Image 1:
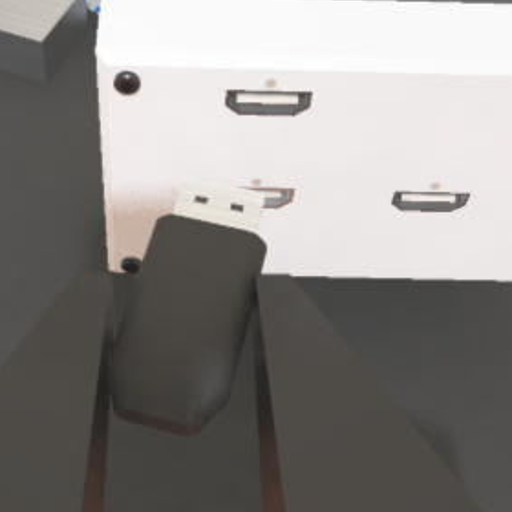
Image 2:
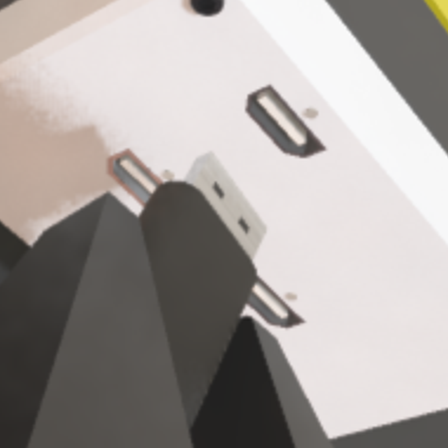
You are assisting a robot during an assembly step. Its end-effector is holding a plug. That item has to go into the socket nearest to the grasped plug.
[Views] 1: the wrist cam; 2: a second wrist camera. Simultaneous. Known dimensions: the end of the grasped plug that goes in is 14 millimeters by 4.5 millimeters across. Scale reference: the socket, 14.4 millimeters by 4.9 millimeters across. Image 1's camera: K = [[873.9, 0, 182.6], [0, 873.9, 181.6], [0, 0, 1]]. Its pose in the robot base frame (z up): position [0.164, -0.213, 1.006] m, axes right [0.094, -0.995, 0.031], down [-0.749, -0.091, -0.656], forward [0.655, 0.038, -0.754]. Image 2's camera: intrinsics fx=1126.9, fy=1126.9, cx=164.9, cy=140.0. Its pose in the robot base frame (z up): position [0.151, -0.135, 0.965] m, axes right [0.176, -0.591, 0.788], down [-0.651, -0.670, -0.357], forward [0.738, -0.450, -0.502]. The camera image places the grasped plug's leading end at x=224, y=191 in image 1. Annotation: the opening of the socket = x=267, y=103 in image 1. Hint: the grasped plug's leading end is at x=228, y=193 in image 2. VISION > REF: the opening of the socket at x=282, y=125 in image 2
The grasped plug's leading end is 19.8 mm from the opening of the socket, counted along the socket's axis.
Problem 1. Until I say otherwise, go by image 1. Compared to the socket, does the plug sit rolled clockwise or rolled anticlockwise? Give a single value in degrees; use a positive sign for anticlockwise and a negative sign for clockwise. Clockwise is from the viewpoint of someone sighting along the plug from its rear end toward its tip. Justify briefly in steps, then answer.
Across its tip, its midline runs from x=185, y=182 to x=264, y=199
Matched to the socket, that would run from x=185, y=181 to x=264, y=200
So it's rolled about 2° anticlockwise
Answer: +2
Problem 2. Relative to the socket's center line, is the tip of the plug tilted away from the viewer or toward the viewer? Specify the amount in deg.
Toward, 4 degrees
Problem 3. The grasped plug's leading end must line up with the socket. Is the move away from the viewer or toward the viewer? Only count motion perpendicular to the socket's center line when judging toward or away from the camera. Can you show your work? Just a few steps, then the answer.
Image 1: tip at x=224, y=191, socket at x=267, y=103
Image 2: tip at x=228, y=193, socket at x=282, y=125
Let g be the gap along the axis, d the offset away from image 1's camera, and s the offset to the right in image 1
s ≈ -8.5 mm
In image 1 it looks 14.3 mm out along the axis: 0.7 g + 0.72 d + 0.03 s = 14.3
In image 2 it looks -6.7 mm across the axis (right is positive): -0.73 d + 0.69 s = -6.7
Solving: g = 19.6 mm, d = 1.1 mm
Answer: Toward
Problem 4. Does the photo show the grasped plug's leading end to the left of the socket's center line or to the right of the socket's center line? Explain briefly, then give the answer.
Tip at x=224, y=191, socket at x=267, y=103
Gap along the axis ≈ 19.8 mm
Pushed straight in, it lands at x=222, y=110
Its miss has a component of 46.0 px to the left
Scale that way ≈ 5.39 px/mm
Offset = 46.0 / 5.39 = 8.5 mm
Answer: Left
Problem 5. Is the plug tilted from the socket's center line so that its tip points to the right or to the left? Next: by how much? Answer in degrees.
Right, 16 degrees
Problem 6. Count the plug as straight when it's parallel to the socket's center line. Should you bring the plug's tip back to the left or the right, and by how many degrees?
The left, 16°
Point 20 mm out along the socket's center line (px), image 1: x=274, y=185
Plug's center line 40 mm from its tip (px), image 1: x=159, y=407
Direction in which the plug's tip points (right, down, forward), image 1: [0.27, -0.79, 0.56]
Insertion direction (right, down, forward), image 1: [0.00, -0.75, 0.66]
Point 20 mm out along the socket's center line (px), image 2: x=274, y=224
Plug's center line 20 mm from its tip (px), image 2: x=177, y=289
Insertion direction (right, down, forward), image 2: [0.12, -0.71, 0.70]
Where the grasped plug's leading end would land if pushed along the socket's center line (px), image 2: x=239, y=96
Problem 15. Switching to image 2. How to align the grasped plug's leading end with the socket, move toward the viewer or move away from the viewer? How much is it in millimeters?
Away, 5.2 mm
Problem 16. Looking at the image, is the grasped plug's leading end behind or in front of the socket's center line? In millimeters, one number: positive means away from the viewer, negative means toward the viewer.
-5.2
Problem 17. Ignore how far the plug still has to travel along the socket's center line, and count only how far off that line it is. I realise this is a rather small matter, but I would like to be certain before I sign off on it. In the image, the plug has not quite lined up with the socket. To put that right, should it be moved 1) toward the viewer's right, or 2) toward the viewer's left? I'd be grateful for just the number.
1
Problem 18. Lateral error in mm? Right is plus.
-6.8 mm
